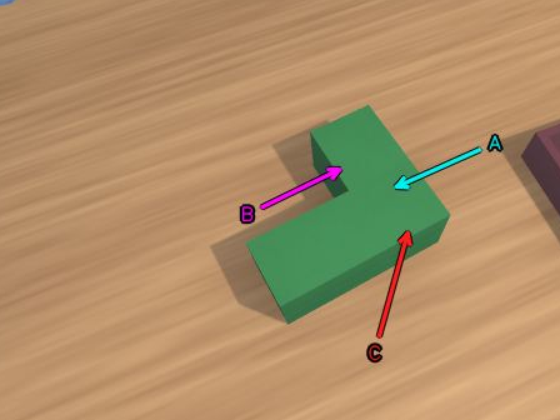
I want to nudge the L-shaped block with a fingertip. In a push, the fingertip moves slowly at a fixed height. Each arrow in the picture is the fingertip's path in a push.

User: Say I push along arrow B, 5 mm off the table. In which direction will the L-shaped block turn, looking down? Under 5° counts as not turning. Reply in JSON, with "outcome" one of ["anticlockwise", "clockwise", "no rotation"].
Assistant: {"outcome": "clockwise"}
